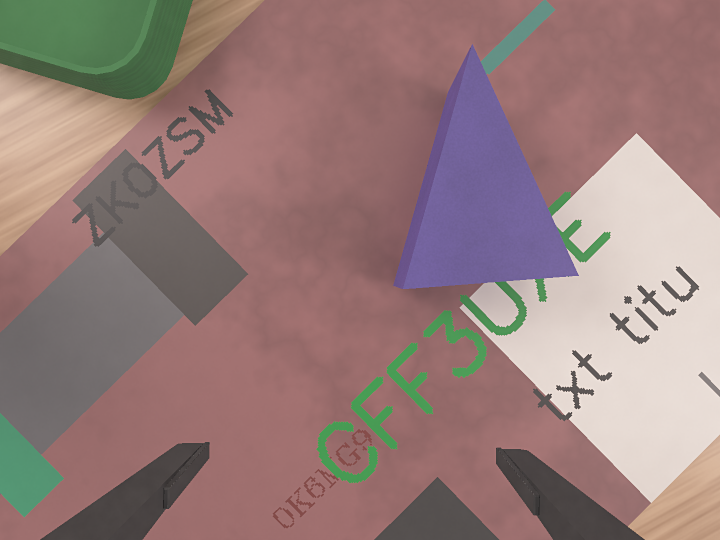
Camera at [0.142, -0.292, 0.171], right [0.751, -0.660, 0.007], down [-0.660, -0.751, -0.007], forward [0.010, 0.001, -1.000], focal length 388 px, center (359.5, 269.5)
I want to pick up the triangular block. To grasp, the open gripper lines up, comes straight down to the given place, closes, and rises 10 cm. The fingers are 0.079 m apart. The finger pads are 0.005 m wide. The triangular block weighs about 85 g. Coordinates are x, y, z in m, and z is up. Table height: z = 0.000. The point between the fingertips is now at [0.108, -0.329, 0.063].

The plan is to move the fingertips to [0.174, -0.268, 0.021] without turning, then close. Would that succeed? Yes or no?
No

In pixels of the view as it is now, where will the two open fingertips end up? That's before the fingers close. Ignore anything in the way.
[277, 170] and [480, 175]

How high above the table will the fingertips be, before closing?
0.021 m
